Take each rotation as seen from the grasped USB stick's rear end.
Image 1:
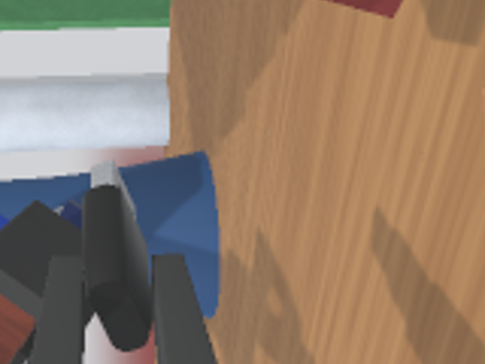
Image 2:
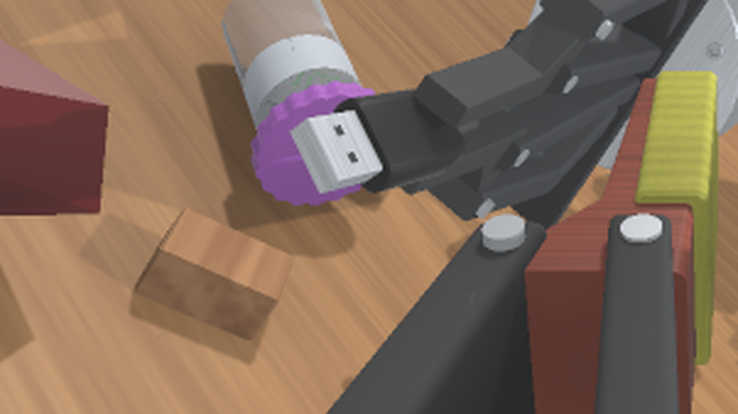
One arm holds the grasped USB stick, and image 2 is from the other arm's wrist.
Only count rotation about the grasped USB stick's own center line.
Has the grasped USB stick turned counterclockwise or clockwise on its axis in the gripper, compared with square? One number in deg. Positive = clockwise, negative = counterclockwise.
-21
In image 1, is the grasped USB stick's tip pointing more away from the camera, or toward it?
Away
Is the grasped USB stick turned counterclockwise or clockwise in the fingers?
Counterclockwise
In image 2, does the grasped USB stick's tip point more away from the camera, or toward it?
Toward
